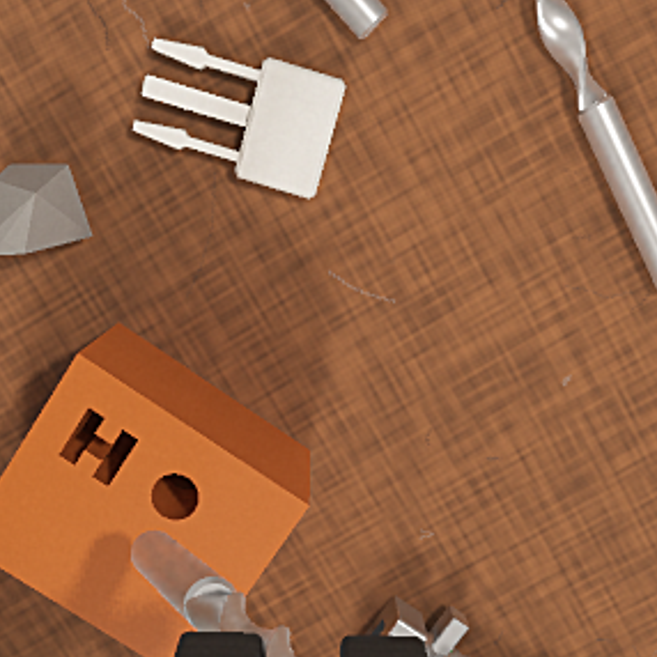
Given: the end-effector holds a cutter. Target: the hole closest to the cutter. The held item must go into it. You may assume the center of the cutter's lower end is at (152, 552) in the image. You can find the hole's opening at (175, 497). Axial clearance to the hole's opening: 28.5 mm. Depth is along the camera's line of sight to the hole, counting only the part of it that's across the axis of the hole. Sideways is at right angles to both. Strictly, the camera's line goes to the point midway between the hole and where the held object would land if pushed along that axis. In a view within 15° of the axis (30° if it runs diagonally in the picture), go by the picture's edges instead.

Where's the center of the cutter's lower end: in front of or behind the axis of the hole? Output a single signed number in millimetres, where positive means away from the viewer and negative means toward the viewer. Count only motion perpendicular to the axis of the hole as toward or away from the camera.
+3
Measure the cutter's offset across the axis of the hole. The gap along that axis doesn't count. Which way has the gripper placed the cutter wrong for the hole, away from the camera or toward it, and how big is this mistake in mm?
Away from the camera, 3 mm.
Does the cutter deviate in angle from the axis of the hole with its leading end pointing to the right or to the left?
left
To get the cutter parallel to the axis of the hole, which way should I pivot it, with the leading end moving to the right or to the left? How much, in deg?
right, 14°
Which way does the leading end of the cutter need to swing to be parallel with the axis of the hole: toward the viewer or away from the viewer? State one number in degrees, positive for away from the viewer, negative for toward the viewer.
-14
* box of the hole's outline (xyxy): [151, 473, 198, 520]
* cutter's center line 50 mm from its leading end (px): (222, 614)
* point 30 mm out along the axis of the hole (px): (156, 540)
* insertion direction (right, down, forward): [0.02, -0.30, 0.96]
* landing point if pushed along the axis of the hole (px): (170, 509)
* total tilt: 20°
